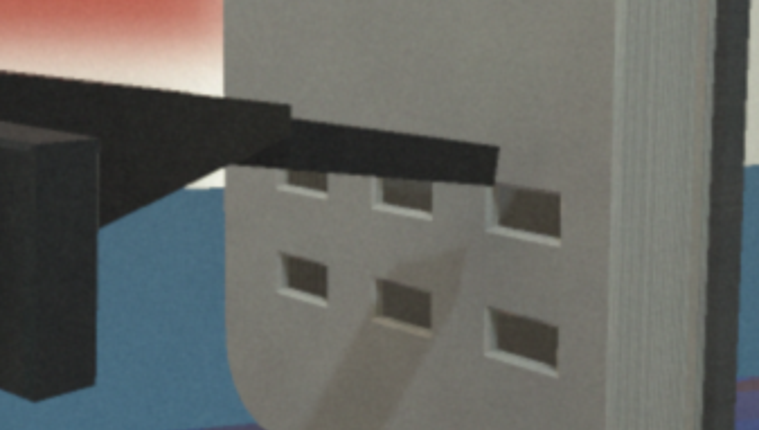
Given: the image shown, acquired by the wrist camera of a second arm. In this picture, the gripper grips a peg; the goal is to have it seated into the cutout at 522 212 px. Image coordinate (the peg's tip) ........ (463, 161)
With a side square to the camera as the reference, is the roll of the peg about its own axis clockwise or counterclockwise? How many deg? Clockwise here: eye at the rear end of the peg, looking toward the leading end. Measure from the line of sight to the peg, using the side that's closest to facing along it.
Clockwise, 2.3°
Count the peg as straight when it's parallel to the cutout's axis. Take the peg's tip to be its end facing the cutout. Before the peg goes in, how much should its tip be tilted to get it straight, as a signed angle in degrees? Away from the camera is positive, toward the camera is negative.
-12.7°
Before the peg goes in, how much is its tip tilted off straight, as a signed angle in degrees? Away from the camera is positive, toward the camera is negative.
+12.7°
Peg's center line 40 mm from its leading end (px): (328, 146)
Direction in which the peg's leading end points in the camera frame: [0.60, 0.08, 0.79]
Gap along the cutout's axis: 9.4 mm
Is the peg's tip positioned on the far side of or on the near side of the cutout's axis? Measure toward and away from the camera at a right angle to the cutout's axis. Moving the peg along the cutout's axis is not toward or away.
Far side
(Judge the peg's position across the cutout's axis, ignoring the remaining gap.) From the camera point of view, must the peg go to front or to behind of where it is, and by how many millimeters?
To front, 3.9 mm
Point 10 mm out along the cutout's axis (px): (485, 219)
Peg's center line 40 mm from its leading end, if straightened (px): (294, 183)
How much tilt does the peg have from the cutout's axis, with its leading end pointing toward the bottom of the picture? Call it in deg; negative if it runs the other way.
6.9
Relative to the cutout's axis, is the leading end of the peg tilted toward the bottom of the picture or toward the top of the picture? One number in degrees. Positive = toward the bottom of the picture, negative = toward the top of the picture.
6.9
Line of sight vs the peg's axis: 32.8°
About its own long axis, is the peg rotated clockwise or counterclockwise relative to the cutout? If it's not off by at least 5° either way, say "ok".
ok
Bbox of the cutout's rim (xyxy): [488, 185, 558, 241]
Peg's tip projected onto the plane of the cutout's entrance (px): (497, 156)
